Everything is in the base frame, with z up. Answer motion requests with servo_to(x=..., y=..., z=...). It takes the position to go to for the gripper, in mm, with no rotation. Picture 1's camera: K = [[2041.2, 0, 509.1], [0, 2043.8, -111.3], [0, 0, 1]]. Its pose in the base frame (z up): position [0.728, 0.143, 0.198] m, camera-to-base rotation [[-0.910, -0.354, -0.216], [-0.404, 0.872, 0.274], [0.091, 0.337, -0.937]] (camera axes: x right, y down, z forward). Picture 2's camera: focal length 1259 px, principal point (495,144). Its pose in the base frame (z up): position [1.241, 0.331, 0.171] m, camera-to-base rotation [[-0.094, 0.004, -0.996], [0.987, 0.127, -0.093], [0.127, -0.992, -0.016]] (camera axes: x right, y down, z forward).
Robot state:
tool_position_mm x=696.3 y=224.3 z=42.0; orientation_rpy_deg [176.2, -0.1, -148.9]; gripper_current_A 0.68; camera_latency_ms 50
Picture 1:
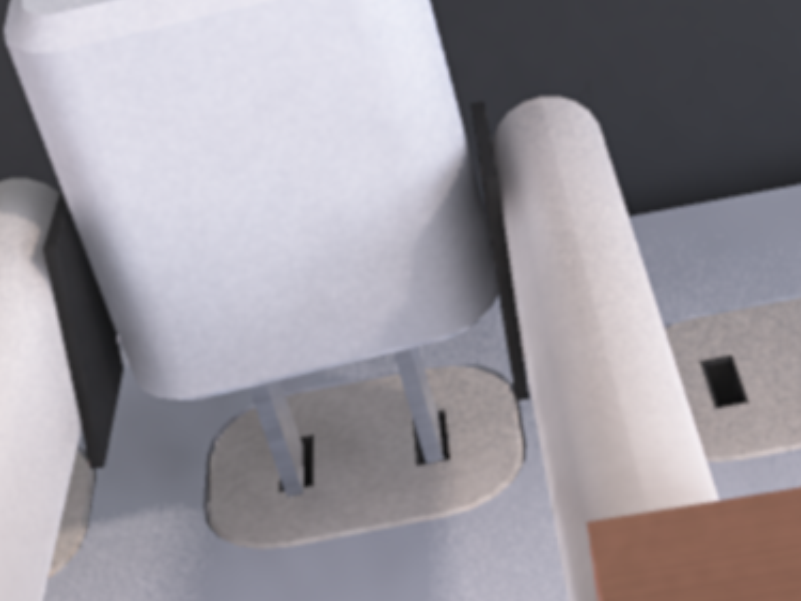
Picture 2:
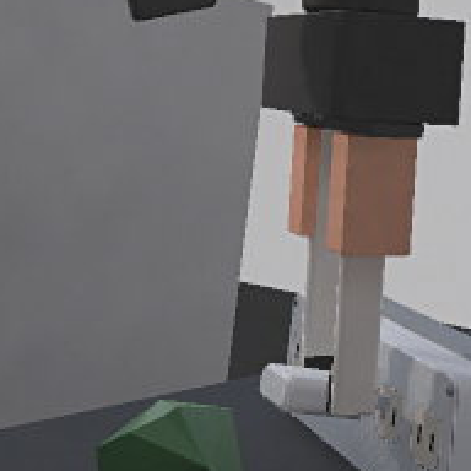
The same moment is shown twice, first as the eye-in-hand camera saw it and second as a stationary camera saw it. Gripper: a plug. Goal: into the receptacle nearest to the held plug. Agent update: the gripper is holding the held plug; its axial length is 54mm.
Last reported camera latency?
50 ms

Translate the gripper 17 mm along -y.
servo_to(x=696.3, y=207.3, z=42.0)
